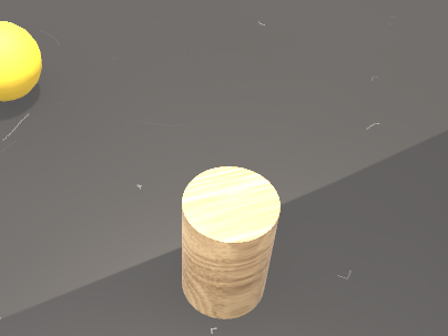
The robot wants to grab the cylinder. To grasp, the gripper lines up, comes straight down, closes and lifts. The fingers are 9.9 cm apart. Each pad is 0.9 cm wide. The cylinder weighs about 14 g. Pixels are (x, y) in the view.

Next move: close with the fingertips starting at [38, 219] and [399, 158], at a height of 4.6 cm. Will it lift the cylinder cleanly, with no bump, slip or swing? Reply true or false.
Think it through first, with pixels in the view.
Way in: clear.
Between the pads: nothing. They close 0.5 cm short of it.
Answer: false
